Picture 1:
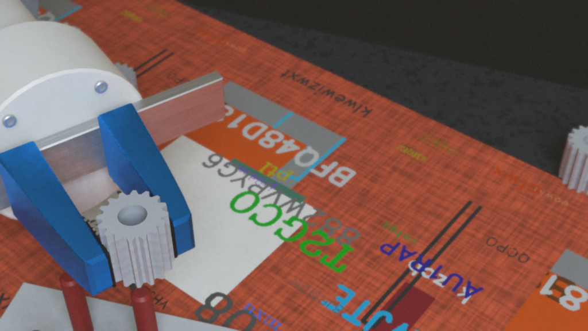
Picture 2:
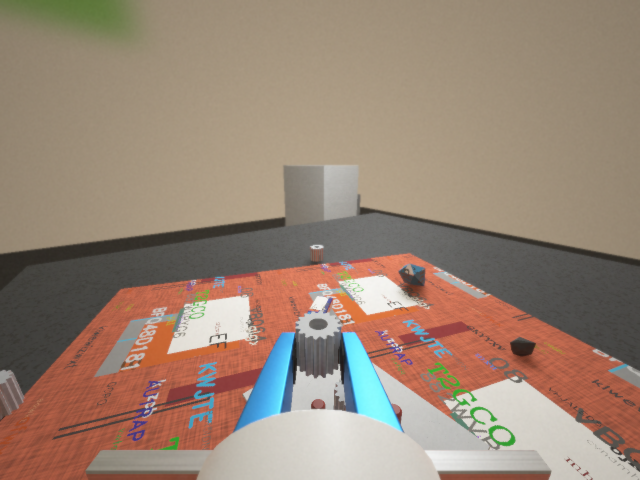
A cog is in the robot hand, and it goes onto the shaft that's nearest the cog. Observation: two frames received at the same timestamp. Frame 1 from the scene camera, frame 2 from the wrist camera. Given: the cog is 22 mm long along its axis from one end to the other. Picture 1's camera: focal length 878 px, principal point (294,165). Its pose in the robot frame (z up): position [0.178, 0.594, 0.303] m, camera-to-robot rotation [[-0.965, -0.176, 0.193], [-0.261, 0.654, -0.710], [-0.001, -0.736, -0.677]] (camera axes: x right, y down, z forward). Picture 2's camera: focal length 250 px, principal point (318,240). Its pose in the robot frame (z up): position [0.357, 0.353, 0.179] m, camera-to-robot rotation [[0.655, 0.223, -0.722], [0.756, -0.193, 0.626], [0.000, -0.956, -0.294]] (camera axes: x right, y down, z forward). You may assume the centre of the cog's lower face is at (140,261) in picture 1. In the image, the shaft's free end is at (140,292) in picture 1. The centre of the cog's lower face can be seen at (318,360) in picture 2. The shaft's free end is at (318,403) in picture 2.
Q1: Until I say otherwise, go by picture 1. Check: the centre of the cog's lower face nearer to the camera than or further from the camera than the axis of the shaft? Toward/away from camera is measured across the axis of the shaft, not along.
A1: nearer

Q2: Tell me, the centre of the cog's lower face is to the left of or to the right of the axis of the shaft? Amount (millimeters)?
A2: 2 mm right

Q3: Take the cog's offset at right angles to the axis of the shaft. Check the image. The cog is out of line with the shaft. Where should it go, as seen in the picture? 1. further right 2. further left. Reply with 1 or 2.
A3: 2

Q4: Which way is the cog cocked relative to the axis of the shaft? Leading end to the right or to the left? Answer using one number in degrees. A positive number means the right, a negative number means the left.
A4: 0
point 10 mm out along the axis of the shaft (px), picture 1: (137,273)
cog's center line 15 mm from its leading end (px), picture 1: (135,230)
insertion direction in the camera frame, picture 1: [0.00, 0.74, 0.68]
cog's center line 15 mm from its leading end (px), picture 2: (318,336)
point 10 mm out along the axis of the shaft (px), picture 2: (318,388)
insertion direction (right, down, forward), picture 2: [0.00, 0.96, 0.29]
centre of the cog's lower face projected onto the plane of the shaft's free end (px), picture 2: (318,393)
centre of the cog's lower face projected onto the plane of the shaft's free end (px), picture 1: (148,303)

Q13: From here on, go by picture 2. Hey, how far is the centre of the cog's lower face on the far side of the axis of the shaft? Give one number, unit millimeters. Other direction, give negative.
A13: 6

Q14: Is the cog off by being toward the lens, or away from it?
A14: Away from the lens, 6 mm.
